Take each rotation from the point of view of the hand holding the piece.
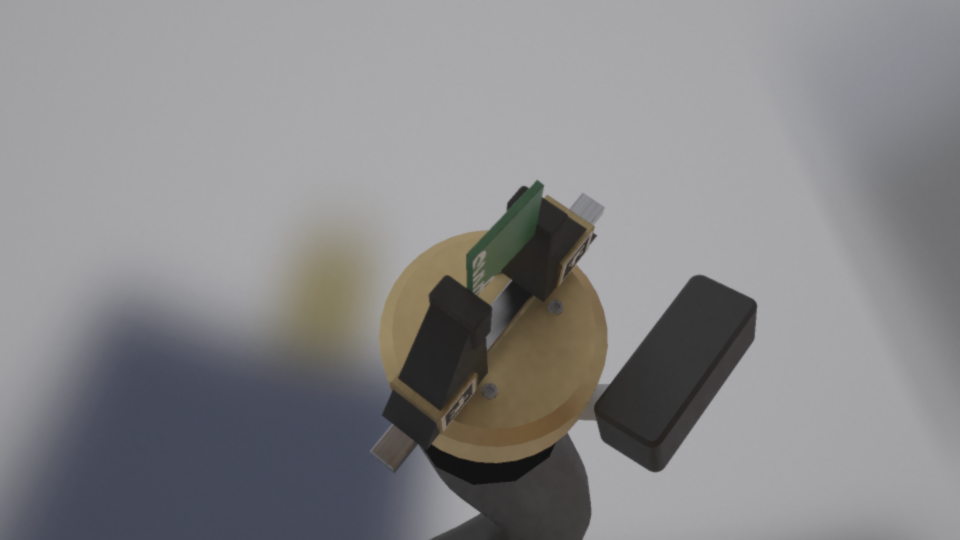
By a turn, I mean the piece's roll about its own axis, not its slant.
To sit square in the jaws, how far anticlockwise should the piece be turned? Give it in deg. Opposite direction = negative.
-4
